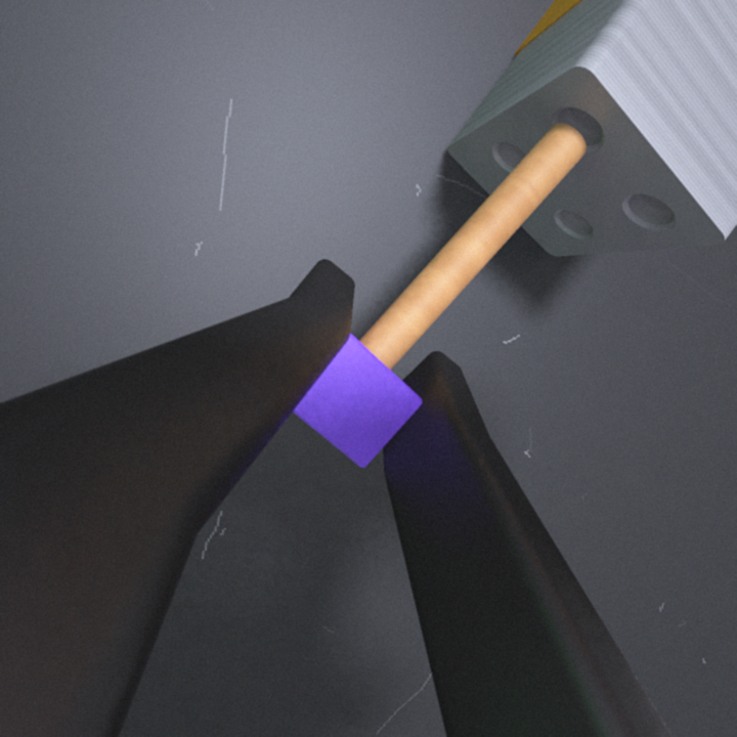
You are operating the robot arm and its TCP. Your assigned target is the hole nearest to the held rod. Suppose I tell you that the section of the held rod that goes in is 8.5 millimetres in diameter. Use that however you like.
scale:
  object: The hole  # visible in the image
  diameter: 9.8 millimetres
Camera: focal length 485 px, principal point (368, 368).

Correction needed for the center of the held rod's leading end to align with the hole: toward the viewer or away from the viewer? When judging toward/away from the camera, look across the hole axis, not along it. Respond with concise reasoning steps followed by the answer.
Tip at (567, 141), hole at (577, 130)
Gap along the axis ≈ 1.9 mm
Pushed straight in, it lands at (573, 133)
Its miss has a component of 4.4 px away from the viewer
Scale that way ≈ 3.33 px/mm
Offset = 4.4 / 3.33 = 1.3 mm
Answer: Toward

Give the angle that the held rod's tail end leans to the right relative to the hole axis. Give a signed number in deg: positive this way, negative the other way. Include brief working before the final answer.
Tip at (567, 141)
50 mm back along its center line: (399, 327)
If it were straight, that would be at (417, 342)
The difference has a component of 22.4 px to the left
At about 5.07 px/mm, that's 22.4 / 5.07 = 4.4 mm
Its tail end leans asin(4.4 / 50) = 5° that way, so its tip points to the right
Answer: -5

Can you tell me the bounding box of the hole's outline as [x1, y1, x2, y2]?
[555, 110, 600, 149]

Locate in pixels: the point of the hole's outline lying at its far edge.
(567, 143)

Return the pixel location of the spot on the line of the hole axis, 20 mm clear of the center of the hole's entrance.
(516, 211)

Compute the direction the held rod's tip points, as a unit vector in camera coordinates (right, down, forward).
[0.67, -0.74, 0.02]

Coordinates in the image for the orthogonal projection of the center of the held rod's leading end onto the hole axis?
(571, 138)
